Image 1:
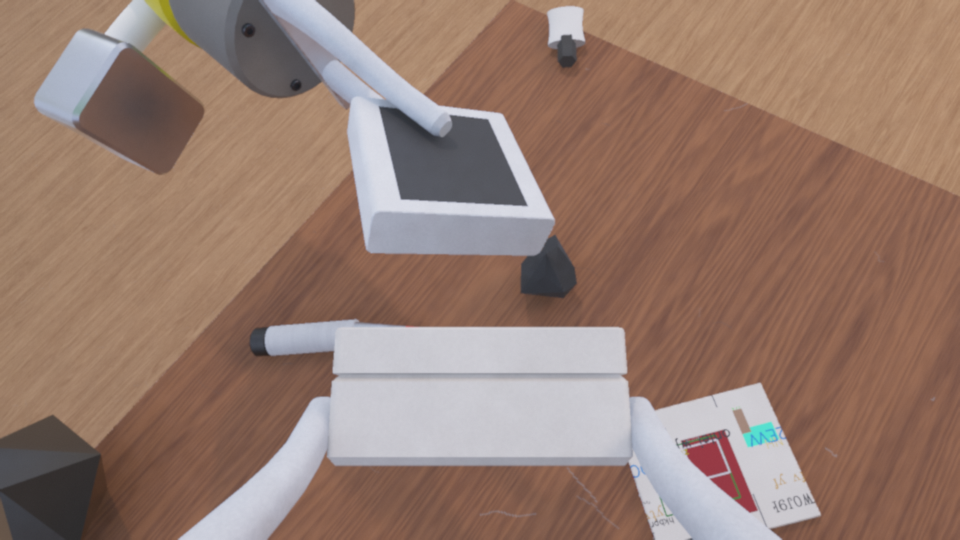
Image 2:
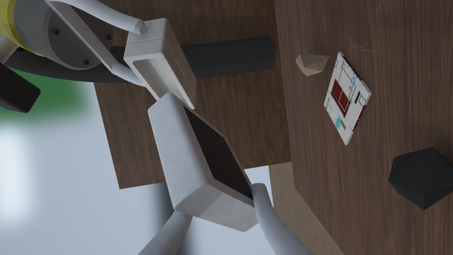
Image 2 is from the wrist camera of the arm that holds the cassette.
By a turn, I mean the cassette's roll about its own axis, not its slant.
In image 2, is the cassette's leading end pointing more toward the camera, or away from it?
Away
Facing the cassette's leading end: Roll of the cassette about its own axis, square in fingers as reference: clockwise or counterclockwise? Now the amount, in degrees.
Clockwise, 34°
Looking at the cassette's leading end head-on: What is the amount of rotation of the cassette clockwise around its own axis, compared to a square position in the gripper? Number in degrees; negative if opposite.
34
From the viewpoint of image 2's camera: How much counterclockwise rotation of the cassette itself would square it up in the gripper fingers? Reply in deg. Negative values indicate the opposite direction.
-34
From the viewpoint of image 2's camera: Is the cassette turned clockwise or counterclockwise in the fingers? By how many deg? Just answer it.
Counterclockwise, 34°
